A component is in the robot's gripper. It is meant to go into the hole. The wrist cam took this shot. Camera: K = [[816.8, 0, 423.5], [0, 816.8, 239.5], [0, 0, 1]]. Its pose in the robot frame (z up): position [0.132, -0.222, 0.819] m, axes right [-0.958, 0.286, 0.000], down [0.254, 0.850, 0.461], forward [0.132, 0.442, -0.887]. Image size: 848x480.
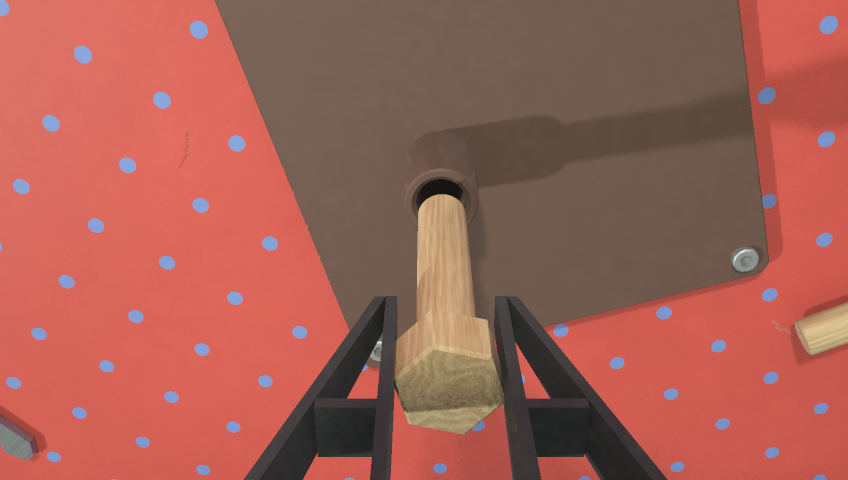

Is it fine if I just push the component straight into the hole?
Yes. It's lined up and straight, so guide it straight in.

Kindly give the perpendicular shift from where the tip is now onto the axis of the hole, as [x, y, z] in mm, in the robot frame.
[0.0, 0.0, 0.0]

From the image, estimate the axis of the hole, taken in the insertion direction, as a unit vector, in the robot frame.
[0.00, 0.00, -1.00]

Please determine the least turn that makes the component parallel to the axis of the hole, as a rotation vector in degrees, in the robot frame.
[0, 0, 0]

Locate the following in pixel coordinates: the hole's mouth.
(441, 203)

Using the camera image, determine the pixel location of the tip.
(441, 214)

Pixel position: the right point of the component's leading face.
(462, 213)

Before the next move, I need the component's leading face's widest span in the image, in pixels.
42

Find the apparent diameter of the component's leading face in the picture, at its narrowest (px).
38

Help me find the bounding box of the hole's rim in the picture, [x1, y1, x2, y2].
[416, 181, 466, 226]

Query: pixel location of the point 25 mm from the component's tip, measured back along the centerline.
(444, 284)

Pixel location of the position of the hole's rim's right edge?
(466, 202)

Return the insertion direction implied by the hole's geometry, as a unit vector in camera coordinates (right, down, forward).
[0.00, -0.46, 0.89]

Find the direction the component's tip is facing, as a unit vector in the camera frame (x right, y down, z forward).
[0.00, -0.46, 0.89]

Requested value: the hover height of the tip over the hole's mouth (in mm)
5

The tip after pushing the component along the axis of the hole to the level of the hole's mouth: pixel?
(441, 203)

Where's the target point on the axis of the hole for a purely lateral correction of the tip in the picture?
(441, 214)
